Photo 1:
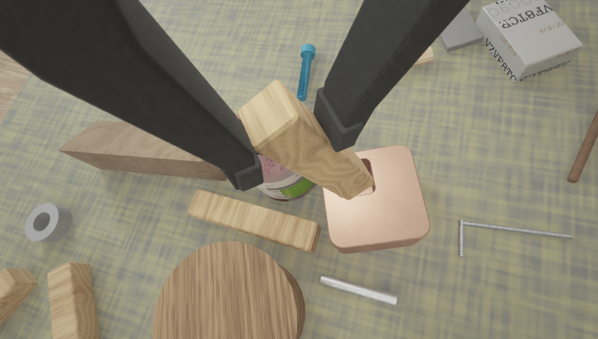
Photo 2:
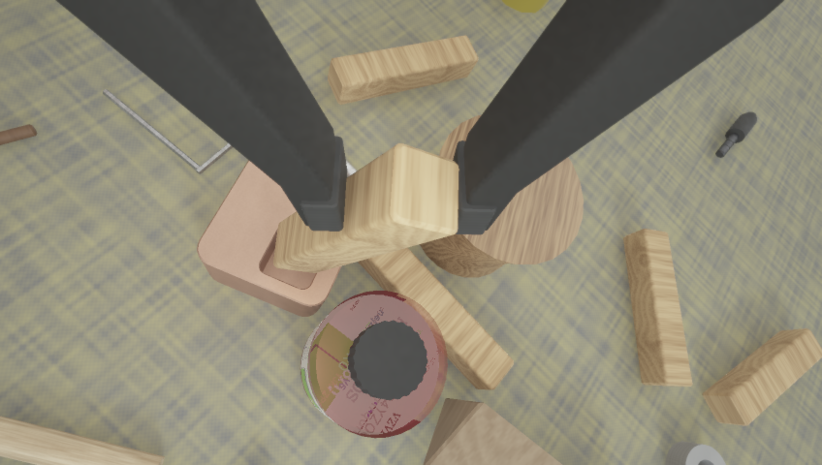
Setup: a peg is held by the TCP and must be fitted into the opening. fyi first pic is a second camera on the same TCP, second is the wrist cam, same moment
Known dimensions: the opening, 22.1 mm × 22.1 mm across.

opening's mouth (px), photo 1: (353, 177)
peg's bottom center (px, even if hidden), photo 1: (353, 179)
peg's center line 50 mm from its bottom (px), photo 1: (317, 152)
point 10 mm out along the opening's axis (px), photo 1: (353, 172)
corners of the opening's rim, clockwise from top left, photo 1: (333, 163), (369, 157), (376, 192), (338, 198)
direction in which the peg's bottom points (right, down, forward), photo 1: [0.47, 0.26, 0.84]
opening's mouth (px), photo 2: (294, 256)
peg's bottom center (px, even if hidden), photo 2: (298, 247)
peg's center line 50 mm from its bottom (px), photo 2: (351, 223)
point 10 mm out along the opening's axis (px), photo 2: (295, 250)
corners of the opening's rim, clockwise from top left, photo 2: (281, 223), (329, 245), (307, 291), (256, 269)
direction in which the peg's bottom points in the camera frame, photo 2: [-0.55, 0.18, 0.82]
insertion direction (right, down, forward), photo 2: [-0.29, 0.30, 0.91]
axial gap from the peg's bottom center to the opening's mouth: 6 mm
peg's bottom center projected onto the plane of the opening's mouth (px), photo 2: (297, 251)
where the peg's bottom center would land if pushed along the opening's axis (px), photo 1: (354, 182)
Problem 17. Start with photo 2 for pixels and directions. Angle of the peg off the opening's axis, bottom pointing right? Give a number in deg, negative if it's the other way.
-16.7
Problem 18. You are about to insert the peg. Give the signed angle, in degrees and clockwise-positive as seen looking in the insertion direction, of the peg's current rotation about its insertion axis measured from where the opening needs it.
-19.6°
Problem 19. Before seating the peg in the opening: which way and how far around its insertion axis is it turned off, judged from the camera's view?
counterclockwise 19.6°
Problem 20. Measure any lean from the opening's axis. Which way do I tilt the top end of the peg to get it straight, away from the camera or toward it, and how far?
Away from the camera, 3.4 degrees
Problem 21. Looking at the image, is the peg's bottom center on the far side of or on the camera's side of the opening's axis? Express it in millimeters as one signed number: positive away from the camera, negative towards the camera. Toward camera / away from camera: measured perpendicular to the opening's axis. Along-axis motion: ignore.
3
